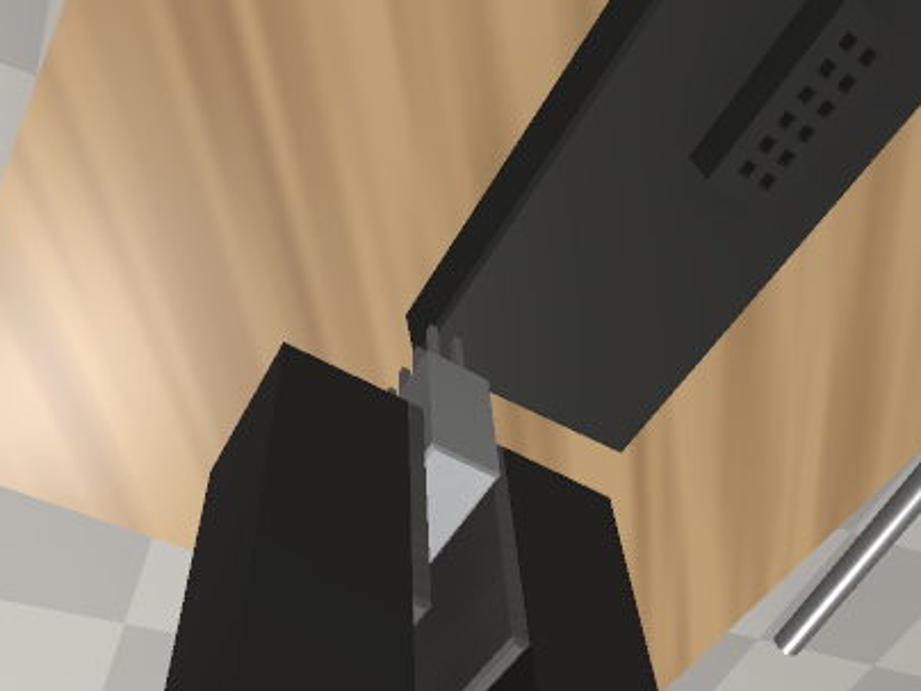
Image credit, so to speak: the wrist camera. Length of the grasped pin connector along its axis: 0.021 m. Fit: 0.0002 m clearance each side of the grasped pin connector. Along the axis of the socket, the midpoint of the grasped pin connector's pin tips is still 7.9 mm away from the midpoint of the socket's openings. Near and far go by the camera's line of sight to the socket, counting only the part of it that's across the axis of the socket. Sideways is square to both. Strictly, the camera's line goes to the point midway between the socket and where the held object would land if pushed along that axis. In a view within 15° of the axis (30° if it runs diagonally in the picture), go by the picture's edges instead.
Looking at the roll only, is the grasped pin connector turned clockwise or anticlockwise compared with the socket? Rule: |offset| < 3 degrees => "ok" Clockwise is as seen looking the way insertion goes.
ok

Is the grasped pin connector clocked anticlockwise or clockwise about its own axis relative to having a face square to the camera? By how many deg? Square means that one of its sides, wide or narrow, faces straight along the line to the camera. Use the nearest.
31.2 degrees clockwise

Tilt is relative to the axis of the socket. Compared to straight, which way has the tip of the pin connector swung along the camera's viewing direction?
Away from the camera

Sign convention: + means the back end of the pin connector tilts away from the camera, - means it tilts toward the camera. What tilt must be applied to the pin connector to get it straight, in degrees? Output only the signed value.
+3.4

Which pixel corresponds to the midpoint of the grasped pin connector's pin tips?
[409, 386]

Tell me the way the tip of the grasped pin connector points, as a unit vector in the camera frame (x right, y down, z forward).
[-0.02, -0.66, 0.75]

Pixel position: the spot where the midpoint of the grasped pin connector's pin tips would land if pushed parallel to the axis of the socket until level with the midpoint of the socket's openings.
[401, 343]
